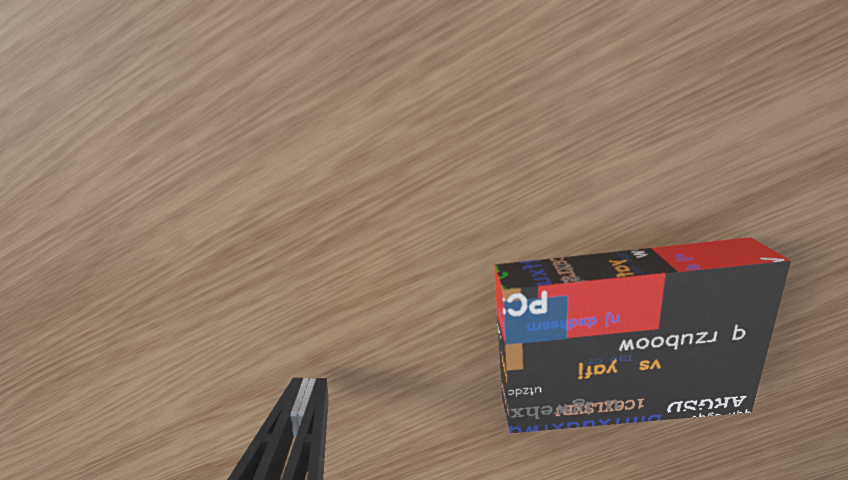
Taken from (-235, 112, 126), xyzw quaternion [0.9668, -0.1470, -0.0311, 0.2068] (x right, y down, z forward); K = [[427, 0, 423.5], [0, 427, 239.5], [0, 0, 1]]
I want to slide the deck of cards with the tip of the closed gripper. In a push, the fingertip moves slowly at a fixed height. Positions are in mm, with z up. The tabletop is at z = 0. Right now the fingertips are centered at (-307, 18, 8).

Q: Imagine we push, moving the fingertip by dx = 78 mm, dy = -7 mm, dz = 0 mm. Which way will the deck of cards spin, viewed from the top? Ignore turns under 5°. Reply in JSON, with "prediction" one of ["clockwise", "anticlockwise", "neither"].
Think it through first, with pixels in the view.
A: The push goes from (311, 388) to (527, 351).
In the view, it goes mostly right.
The center of mass is at (625, 339).
The push's line passes through the center of mass.
Pushing right, through the center of mass, slides it with almost no turn.
Answer: {"prediction": "neither"}
